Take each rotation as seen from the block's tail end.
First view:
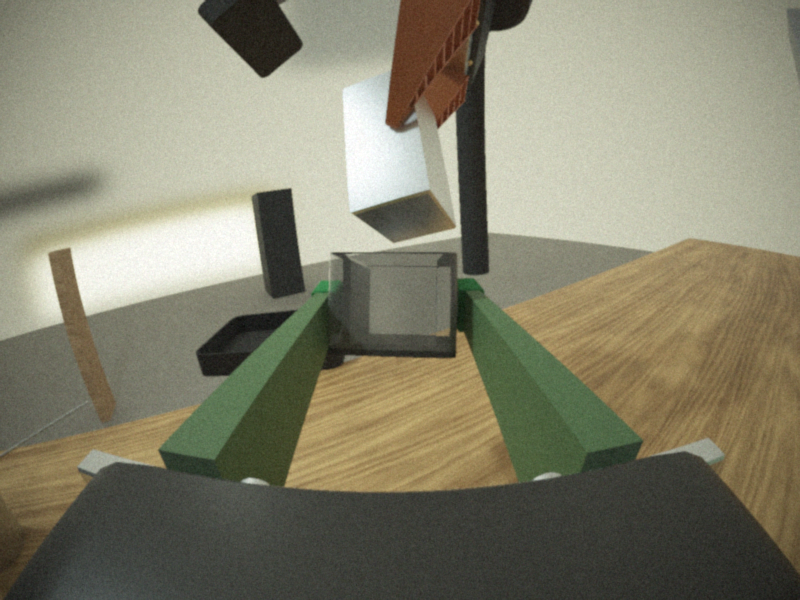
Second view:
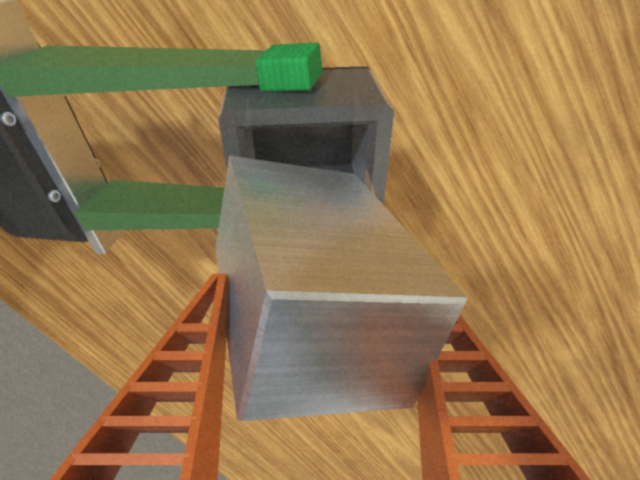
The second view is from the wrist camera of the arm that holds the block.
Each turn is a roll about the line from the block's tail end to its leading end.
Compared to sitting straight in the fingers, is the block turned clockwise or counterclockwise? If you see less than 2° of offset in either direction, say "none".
Clockwise
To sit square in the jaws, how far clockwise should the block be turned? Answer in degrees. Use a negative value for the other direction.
-14
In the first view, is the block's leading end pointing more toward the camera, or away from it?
Toward
